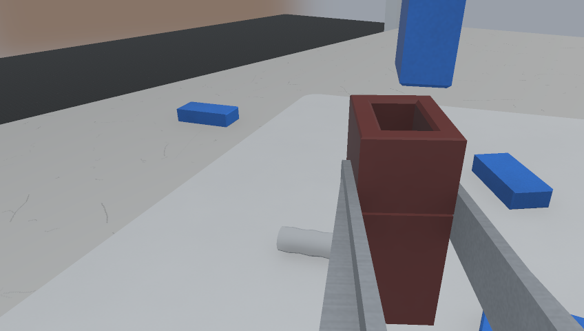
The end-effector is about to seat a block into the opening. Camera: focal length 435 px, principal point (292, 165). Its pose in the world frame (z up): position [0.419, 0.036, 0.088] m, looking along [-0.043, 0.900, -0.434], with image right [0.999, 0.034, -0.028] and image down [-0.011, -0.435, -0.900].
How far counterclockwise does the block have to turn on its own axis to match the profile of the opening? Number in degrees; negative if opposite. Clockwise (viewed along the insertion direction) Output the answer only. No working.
+7

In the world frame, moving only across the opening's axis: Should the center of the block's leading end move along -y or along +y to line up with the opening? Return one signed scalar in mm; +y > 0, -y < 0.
0

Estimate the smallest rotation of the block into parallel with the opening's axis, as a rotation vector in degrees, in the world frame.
[0, -1, 0]

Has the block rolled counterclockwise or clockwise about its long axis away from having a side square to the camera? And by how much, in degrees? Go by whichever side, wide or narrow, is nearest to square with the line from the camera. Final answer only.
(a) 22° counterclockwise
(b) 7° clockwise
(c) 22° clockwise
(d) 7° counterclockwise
d

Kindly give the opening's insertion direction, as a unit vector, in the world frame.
[-0.02, 0.00, -1.00]

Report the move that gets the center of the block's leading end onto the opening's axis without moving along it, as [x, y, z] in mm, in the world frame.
[-3.6, 0.1, 0.1]
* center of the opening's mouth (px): (400, 113)
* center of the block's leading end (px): (419, 76)
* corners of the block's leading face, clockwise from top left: (397, 66), (435, 68), (446, 88), (402, 85)
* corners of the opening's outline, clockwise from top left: (371, 100), (415, 100), (435, 129), (382, 128)
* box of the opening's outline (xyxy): [371, 100, 435, 129]
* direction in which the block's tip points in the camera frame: [-0.01, 0.91, 0.42]
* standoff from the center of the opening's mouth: 9 mm
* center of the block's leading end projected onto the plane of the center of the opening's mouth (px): (415, 113)
